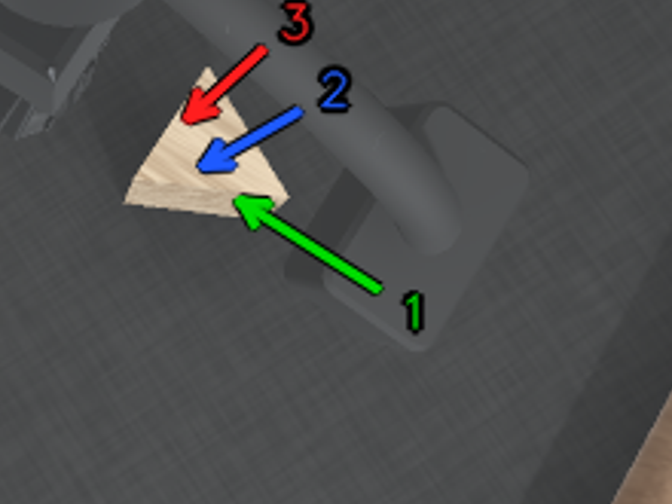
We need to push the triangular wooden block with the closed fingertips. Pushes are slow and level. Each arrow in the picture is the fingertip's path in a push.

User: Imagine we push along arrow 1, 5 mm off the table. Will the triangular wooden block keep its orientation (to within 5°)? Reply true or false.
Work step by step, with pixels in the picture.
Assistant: The push goes from (377, 288) to (240, 201).
In the picture, it goes mostly left.
The center of mass is at (201, 161). Projected to the push's height, it's at (194, 171).
The push's line passes through the center of mass.
Pushing left, through the center of mass, slides it with almost no turn.
Answer: true
